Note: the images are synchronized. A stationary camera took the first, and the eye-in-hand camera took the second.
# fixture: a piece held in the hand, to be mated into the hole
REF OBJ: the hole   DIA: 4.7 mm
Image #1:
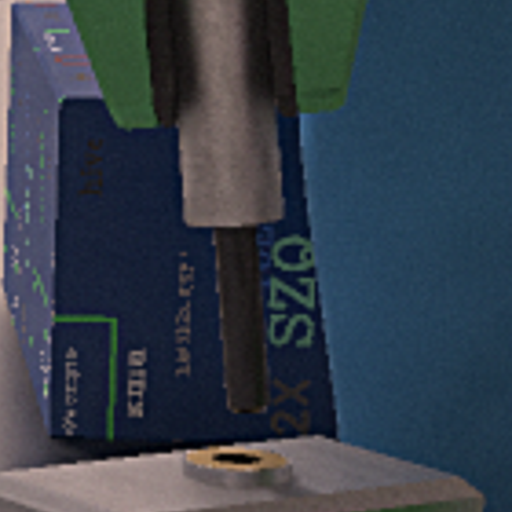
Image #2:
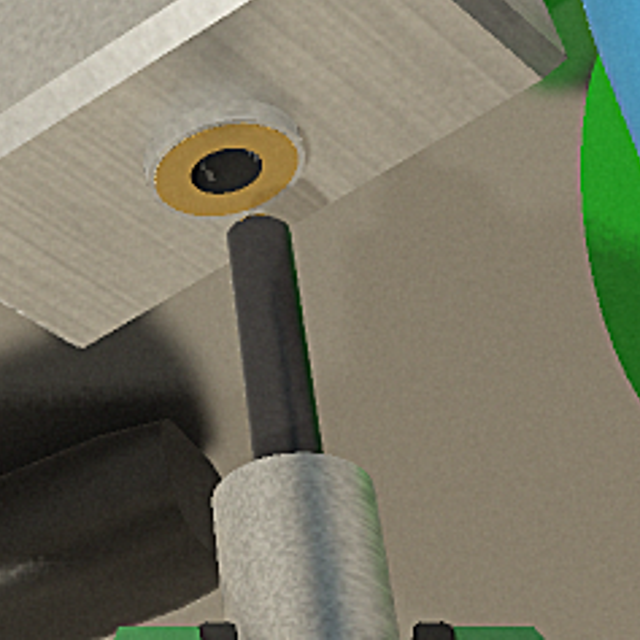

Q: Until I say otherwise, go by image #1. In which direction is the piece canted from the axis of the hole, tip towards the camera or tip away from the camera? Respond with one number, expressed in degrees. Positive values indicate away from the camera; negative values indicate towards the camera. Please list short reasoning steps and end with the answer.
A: If it were straight, the piece would be seen about 79° from end-on
It's seen about 80° from end-on
Its back end leans 80 - 79 = 1° away from the camera, so its tip points towards the camera
So: -1
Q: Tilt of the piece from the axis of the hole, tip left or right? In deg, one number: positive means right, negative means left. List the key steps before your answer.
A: Tip at [249, 411]
30 mm back along its center line: [224, 90]
If it were straight, that would be at [262, 90]
The difference has a component of 37.2 px left
At about 10.95 px/mm, that's 37.2 / 10.95 = 3.4 mm
Its back end leans asin(3.4 / 30) = 7° that way, so its tip points right
So: 7
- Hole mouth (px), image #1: [237, 459]
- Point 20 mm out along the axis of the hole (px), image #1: [245, 246]
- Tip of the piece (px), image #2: [257, 227]
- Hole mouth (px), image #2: [226, 170]
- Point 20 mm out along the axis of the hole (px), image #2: [301, 457]
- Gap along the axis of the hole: 4.6 mm
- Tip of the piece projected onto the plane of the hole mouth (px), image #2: [241, 167]
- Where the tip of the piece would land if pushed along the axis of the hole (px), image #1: [247, 459]
